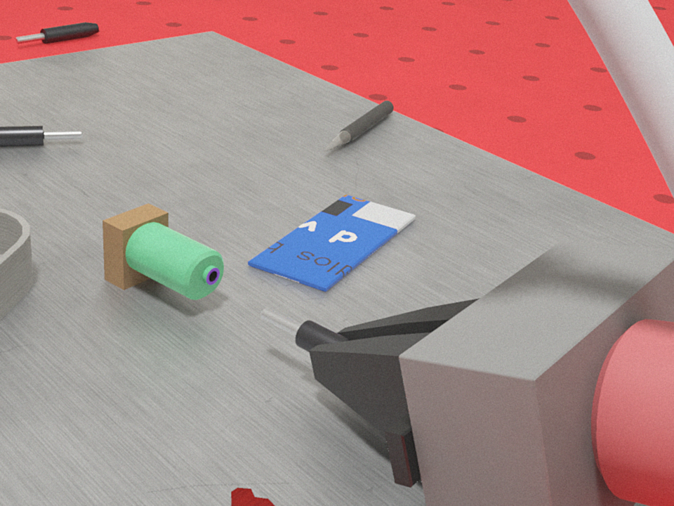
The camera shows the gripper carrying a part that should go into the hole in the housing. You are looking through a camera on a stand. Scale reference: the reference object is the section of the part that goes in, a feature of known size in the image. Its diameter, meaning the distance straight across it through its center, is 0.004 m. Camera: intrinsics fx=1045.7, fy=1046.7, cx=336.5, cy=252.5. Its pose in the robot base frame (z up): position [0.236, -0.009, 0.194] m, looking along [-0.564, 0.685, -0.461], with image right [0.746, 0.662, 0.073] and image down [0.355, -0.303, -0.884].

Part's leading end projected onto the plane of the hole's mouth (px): (198, 279)
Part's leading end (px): (263, 312)
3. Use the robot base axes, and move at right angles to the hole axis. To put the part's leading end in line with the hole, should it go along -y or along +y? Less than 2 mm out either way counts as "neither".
+y
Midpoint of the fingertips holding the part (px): (328, 352)
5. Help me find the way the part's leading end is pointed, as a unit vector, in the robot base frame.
[-1.00, -0.03, -0.01]
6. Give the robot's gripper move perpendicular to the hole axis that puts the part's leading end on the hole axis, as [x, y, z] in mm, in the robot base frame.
[-0.3, 7.1, -1.5]
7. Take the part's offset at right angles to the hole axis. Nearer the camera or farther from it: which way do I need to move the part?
Farther from it.
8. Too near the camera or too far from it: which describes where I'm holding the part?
Too near the camera.
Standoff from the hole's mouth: 30.7 mm
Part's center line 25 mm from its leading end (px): (321, 342)
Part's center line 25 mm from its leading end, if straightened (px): (321, 342)
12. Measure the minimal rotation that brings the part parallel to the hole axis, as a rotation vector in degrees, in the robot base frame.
[0, 0, 1]
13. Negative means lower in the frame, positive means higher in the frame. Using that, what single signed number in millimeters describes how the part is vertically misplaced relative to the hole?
-3.3 mm
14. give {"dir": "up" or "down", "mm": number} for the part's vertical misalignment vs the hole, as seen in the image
{"dir": "down", "mm": 3.3}
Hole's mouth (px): (213, 276)
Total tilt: 1°
